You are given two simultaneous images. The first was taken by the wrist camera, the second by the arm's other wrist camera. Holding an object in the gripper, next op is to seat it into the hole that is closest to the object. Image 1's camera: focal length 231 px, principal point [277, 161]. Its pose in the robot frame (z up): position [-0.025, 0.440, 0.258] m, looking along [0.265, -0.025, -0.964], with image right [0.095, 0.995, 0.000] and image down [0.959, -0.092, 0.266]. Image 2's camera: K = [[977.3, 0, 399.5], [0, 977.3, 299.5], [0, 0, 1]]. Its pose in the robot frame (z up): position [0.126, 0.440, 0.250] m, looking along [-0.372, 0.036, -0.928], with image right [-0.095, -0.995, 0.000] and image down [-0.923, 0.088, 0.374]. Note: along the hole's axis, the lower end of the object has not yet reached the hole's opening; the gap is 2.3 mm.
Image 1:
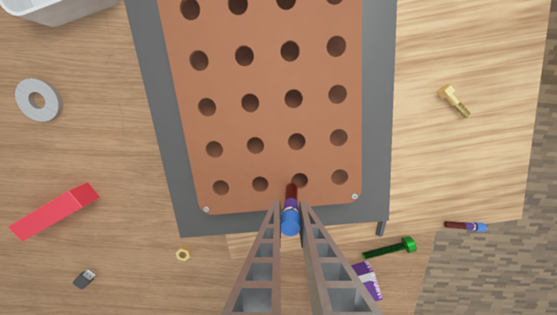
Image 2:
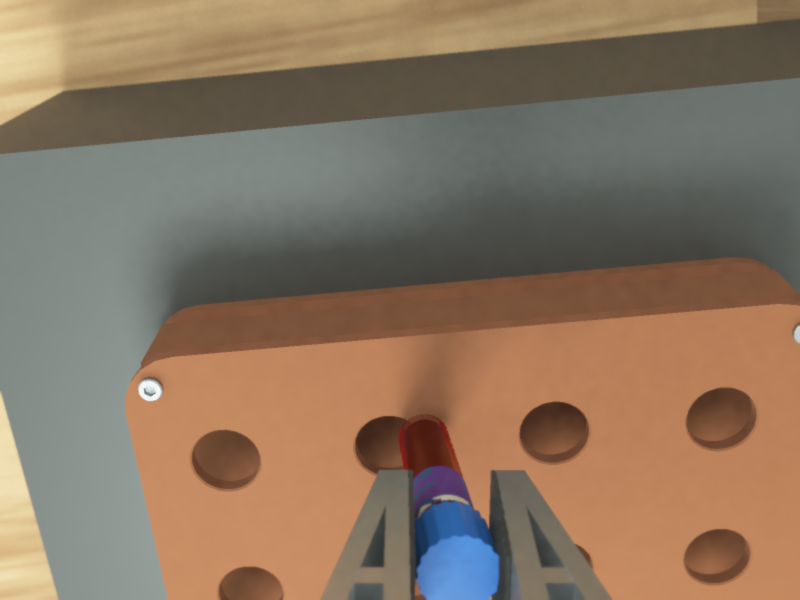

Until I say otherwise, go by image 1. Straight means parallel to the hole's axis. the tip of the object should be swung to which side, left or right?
left
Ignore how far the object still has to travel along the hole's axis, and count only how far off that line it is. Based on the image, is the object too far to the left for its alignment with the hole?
Yes
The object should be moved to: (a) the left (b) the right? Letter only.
b
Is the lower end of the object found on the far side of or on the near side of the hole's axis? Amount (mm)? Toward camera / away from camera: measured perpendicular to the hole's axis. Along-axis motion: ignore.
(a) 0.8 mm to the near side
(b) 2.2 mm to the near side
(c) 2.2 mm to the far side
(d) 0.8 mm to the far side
c
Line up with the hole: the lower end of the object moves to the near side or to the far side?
Near side
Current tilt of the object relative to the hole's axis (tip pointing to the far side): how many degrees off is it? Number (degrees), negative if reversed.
-6
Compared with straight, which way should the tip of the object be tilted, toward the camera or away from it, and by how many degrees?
Away from the camera, 6°
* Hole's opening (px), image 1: [299, 181]
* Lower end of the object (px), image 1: [291, 186]
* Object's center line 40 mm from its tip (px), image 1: [290, 220]
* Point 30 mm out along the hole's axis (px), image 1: [304, 198]
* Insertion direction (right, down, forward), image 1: [0.00, -0.27, 0.96]
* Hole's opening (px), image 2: [389, 447]
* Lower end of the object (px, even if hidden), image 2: [423, 436]
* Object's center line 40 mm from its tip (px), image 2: [452, 548]
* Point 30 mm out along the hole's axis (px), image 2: [387, 549]
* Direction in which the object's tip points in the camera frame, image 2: [-0.08, -0.25, 0.97]
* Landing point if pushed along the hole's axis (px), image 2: [422, 429]
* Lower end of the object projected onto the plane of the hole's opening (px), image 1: [291, 185]
